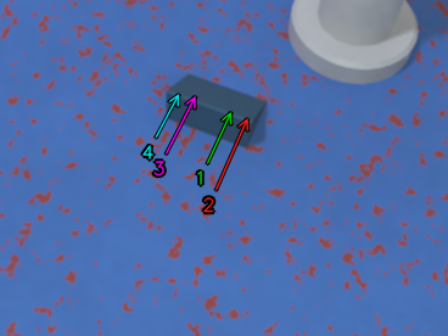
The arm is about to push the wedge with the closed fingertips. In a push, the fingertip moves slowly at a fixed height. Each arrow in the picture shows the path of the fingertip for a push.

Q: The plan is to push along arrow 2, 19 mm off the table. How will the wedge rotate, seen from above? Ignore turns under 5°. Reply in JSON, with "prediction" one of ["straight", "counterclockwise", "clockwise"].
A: {"prediction": "counterclockwise"}
